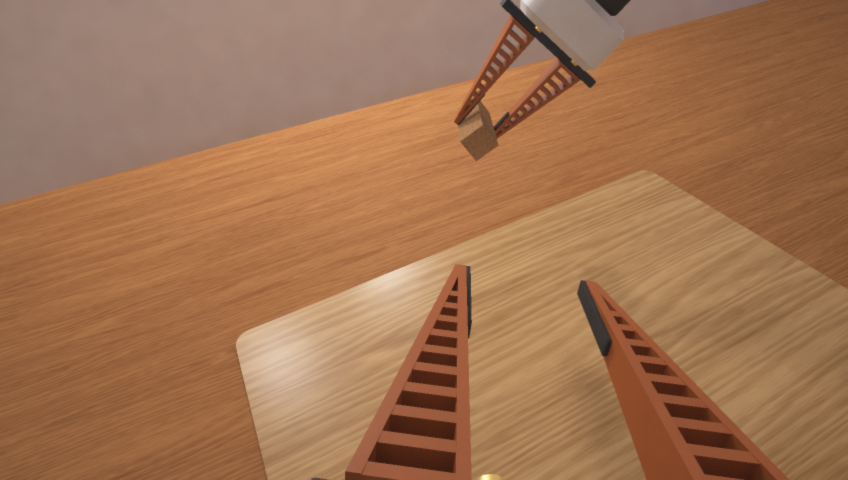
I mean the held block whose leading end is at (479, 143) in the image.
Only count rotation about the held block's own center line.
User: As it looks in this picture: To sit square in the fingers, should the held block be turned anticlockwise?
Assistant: Yes
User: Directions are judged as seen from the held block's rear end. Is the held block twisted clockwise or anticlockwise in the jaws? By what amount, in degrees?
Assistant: Anticlockwise, 13 degrees
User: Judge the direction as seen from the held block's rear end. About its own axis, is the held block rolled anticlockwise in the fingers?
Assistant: Yes
